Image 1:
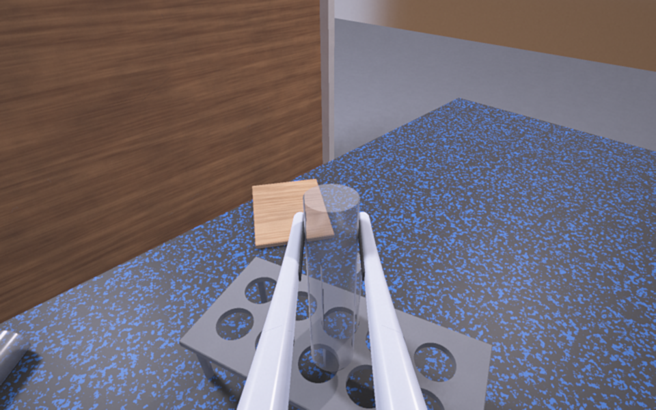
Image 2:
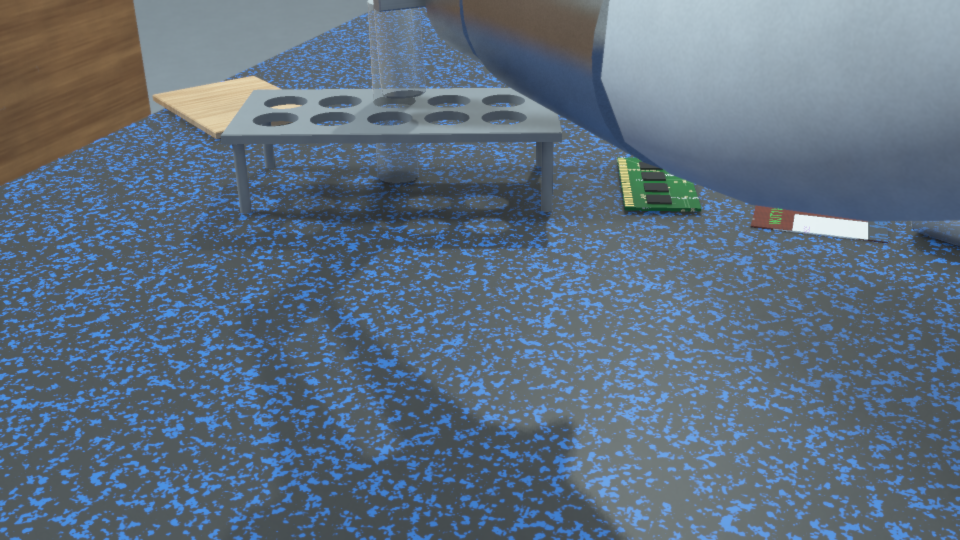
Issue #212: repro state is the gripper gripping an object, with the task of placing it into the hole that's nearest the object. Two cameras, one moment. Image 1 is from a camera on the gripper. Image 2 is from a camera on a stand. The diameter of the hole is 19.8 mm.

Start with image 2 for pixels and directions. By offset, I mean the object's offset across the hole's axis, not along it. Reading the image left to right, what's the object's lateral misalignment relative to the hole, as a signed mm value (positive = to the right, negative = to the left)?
+6.6 mm
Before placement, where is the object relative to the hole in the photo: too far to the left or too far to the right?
It's too far to the right.
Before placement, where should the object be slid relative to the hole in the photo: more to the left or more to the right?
It should be slid more to the left.
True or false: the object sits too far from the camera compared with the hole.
True
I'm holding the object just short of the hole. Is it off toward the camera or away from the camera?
It's off away from the camera.
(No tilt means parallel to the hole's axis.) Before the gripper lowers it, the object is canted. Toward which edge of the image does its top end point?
Left
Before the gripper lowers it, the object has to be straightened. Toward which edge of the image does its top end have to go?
Right
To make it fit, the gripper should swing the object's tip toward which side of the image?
Left
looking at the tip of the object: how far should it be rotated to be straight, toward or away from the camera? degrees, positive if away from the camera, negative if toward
+5°
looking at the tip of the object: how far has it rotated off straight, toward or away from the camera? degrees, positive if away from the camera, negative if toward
-5°
